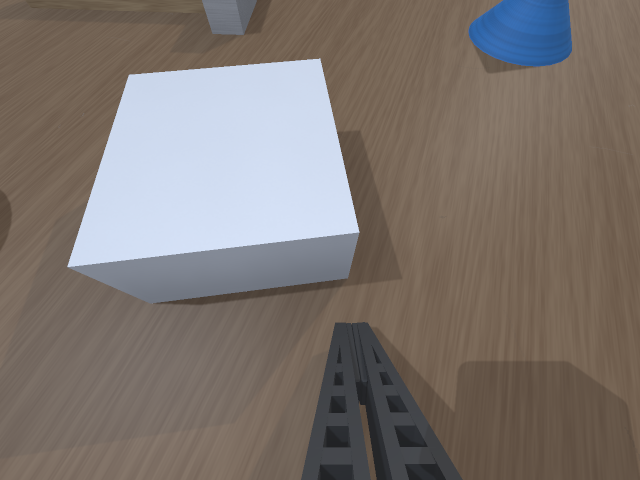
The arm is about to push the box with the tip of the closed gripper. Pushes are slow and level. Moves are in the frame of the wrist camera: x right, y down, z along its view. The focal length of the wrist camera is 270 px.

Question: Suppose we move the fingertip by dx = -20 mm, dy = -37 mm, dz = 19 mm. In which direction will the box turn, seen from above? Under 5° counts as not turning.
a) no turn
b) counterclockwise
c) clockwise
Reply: b

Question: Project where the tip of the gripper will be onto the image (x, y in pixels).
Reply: (298, 228)

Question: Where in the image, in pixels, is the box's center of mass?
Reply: (238, 176)

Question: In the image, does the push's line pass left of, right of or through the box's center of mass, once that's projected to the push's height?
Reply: Right of it

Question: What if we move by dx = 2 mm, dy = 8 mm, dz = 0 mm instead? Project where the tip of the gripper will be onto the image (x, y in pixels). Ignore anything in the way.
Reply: (355, 356)

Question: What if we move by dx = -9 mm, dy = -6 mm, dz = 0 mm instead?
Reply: (326, 315)

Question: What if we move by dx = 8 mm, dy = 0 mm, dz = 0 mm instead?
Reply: (373, 333)
